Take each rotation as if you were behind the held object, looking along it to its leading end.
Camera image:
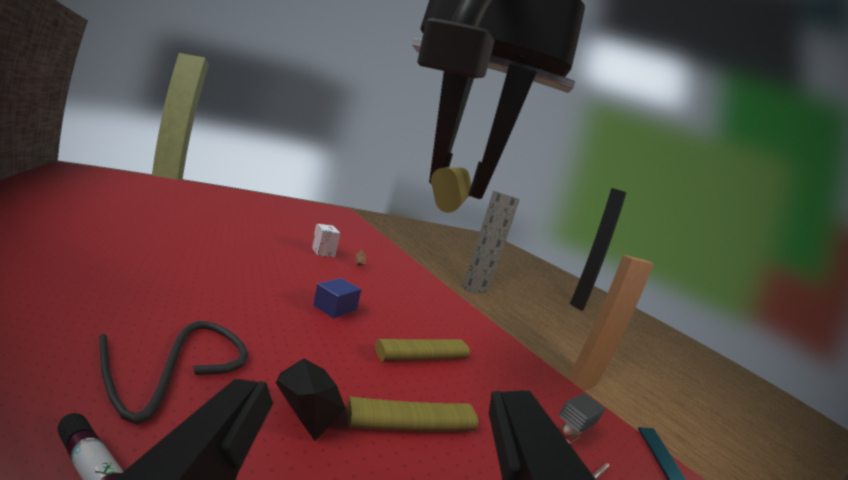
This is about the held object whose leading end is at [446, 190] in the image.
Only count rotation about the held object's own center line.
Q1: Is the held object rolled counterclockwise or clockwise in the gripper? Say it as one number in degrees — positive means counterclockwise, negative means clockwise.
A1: -28
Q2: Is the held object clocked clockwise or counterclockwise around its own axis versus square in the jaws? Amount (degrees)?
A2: clockwise, 28°
